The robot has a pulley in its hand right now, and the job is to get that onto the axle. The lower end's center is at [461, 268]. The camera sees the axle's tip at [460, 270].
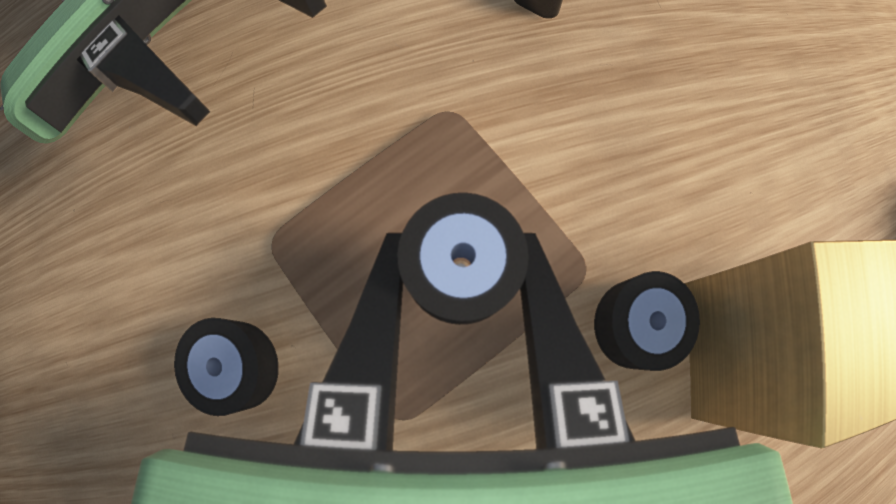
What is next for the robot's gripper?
It's lined up and straight, so guide it straight on.
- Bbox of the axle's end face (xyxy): [454, 263, 467, 276]
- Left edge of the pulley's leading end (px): [404, 268]
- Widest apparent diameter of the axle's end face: 13 px
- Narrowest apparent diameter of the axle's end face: 13 px
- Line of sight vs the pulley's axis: 10 deg
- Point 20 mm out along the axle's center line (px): [462, 257]
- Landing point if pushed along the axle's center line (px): [460, 270]
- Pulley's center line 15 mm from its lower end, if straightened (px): [462, 259]
